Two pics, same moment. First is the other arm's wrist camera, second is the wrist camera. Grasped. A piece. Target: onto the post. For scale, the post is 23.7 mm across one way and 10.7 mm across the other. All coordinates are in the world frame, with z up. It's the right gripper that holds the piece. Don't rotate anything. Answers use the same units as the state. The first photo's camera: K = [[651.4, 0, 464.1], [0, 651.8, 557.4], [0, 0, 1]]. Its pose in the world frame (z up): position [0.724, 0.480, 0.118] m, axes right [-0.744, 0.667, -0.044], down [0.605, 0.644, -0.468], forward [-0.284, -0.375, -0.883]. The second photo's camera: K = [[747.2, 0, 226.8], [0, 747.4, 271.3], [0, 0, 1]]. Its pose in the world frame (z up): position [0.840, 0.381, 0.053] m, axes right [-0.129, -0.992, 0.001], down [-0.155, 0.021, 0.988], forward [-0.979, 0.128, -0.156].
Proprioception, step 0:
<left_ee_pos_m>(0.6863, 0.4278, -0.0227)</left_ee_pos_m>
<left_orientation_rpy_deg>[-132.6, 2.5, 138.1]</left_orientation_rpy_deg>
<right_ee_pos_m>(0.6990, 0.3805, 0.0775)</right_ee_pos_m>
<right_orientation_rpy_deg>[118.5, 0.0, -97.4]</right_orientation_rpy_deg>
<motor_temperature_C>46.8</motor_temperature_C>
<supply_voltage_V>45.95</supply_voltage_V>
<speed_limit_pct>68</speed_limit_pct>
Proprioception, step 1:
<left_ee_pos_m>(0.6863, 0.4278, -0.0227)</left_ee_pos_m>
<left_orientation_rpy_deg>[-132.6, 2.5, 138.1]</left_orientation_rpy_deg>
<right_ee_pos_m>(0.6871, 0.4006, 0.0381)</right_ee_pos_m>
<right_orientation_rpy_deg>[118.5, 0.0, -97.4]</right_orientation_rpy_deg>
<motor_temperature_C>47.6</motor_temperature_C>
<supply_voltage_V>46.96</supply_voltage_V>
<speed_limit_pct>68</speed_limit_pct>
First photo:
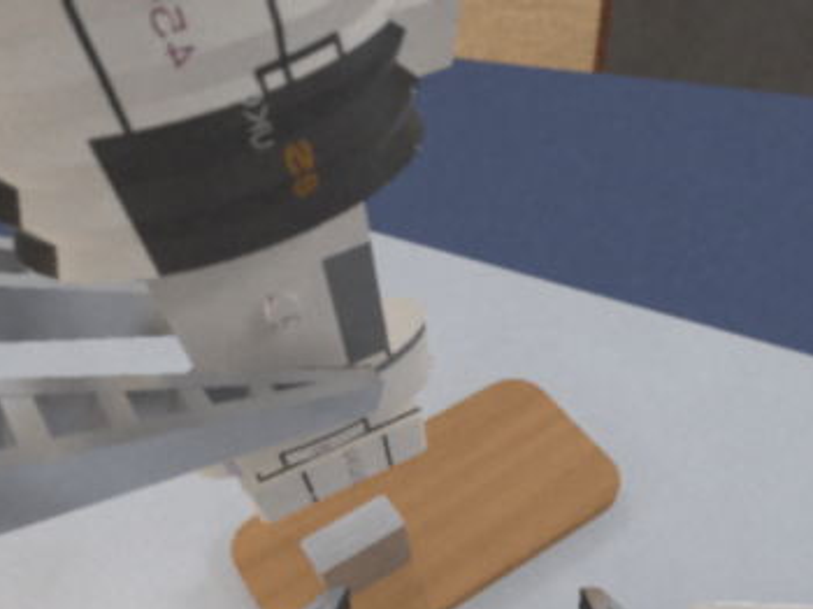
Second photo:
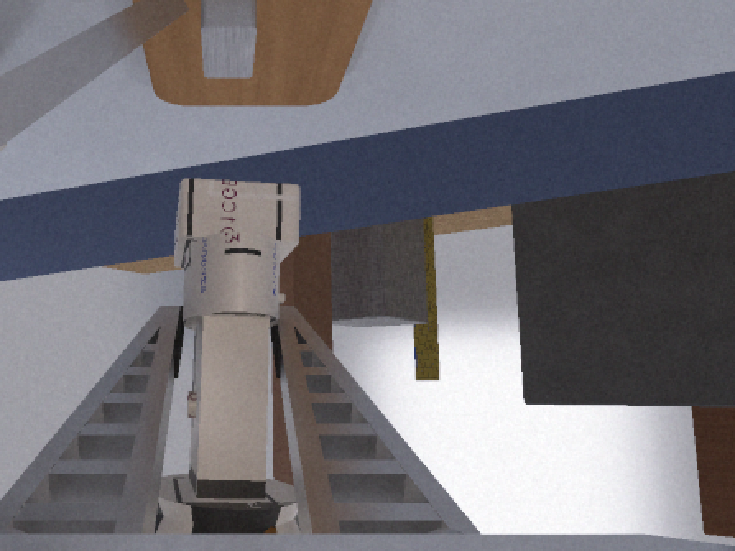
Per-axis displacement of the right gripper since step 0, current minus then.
(-0.0119, 0.0201, -0.0394)
